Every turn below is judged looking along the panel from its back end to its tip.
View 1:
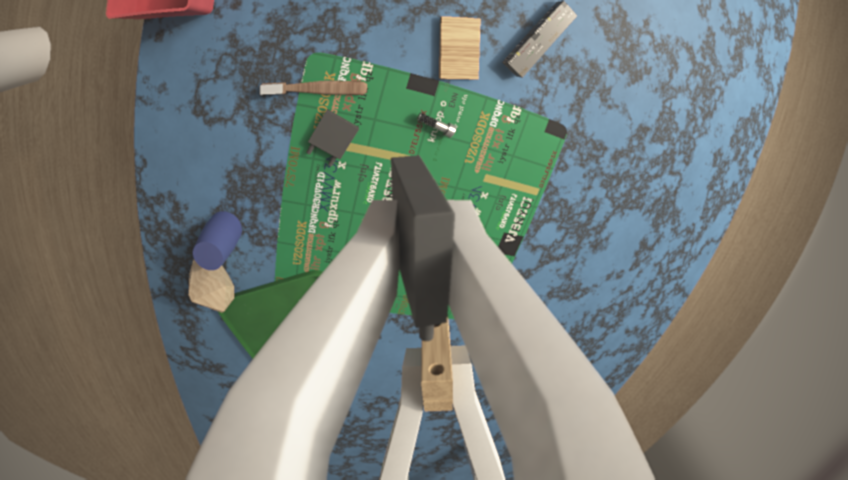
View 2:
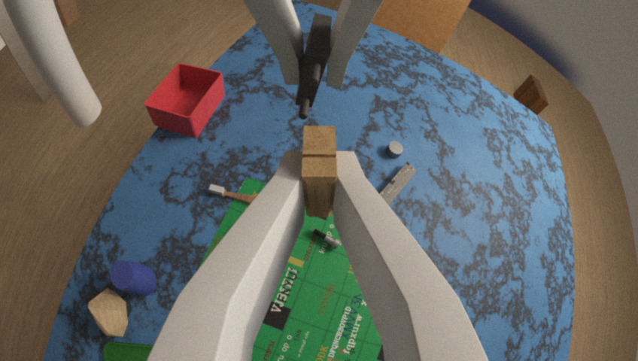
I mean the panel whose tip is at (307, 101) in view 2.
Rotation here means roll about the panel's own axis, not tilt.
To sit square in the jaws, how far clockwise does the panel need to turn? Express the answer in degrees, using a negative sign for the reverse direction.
+12.7
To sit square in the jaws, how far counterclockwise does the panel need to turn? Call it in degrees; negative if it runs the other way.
-12.7
